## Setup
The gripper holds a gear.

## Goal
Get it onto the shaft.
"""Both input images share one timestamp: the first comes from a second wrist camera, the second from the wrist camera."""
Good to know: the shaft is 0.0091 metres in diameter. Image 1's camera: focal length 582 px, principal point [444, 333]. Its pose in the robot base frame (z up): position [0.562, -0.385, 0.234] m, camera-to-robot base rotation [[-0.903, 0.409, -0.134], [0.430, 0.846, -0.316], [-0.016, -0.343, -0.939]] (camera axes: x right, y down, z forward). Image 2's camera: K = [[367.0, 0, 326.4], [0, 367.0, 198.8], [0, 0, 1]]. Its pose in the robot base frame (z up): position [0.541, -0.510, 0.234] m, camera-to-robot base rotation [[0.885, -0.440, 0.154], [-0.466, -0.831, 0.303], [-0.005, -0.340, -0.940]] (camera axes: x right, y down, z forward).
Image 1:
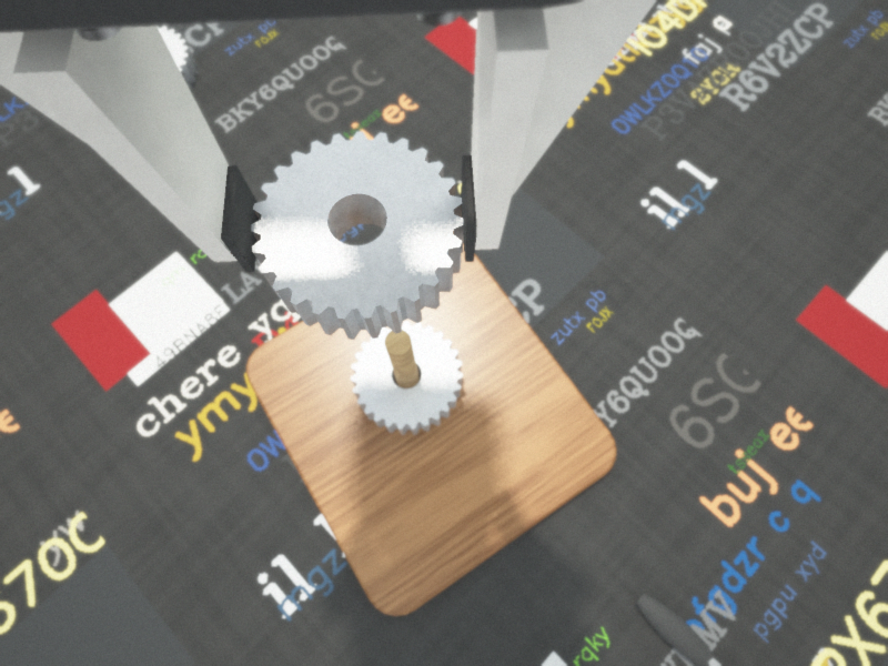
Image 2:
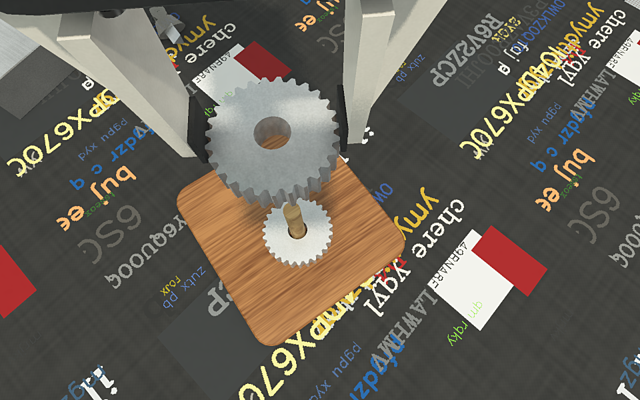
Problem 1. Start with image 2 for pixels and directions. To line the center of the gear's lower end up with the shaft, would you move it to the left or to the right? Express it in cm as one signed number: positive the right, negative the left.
-0.14

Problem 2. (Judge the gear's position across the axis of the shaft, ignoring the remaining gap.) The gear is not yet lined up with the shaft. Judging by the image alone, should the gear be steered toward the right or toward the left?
Toward the left

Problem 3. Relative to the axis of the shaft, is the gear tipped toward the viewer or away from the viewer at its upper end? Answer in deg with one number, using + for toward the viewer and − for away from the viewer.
0

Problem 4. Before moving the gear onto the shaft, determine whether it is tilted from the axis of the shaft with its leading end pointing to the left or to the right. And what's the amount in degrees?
0°
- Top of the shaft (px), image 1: [397, 341]
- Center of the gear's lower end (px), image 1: [365, 247]
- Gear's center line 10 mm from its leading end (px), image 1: [358, 224]
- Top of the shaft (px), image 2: [291, 210]
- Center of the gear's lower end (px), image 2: [277, 150]
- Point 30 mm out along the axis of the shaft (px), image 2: [285, 189]
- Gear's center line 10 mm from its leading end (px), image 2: [273, 135]
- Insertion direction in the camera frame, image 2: [0.00, 0.34, 0.94]
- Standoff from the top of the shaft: 6.53 cm
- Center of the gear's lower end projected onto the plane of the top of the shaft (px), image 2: [294, 209]
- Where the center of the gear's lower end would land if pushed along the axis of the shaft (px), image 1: [393, 343]
